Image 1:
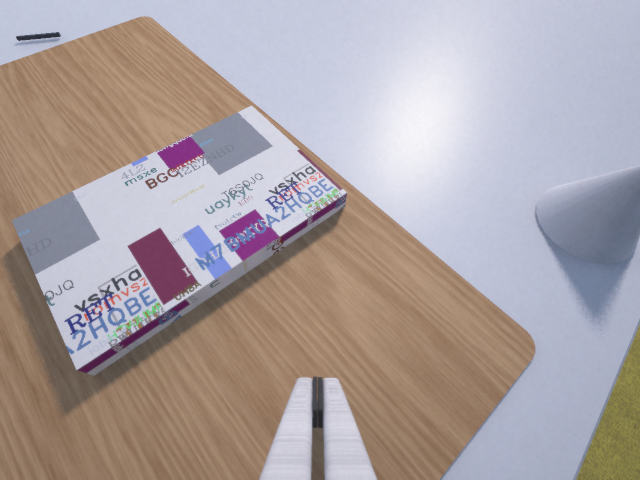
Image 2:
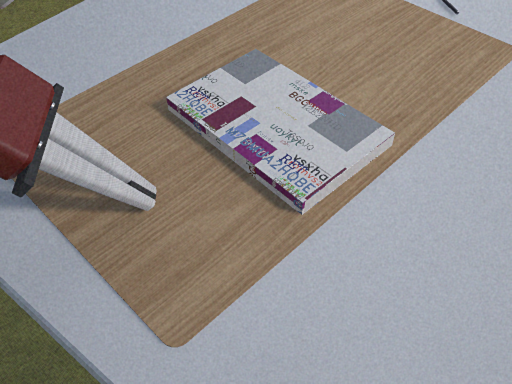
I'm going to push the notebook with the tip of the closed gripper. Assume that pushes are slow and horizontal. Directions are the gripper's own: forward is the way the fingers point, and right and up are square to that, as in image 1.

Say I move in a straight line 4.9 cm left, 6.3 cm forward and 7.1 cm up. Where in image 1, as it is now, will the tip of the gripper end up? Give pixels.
[234, 207]

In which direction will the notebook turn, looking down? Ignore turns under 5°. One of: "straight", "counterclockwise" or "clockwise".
counterclockwise
